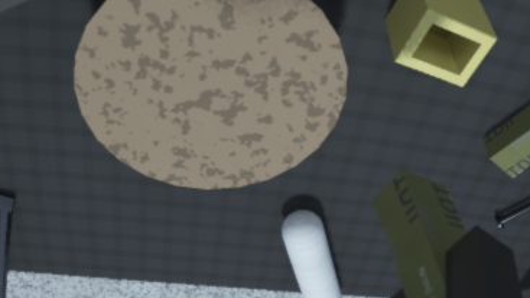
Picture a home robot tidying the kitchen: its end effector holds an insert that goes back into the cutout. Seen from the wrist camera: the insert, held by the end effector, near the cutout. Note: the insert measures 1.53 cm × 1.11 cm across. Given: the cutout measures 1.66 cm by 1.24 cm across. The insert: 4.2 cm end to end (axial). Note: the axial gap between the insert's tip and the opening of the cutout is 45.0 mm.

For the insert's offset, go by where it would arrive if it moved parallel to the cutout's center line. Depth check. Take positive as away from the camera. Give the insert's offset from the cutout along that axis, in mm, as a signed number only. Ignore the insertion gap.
+6.6

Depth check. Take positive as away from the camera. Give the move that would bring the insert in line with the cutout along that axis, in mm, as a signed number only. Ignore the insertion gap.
-6.6

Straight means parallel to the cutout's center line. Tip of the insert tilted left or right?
Left

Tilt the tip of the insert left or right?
Right

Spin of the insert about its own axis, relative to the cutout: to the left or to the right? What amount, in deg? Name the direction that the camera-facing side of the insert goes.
right, 11 degrees

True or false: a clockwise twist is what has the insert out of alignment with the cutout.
True

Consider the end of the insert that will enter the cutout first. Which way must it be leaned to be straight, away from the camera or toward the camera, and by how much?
Away from the camera, 7°

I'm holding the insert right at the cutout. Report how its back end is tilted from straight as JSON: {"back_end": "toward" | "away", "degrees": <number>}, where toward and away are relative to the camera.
{"back_end": "away", "degrees": 7}
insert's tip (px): (409, 192)
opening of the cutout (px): (446, 50)
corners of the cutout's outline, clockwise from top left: (432, 23), (481, 44), (459, 75), (411, 57)
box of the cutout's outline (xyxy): [411, 23, 481, 75]
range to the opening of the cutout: 18.8 cm
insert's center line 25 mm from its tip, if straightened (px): (426, 272)
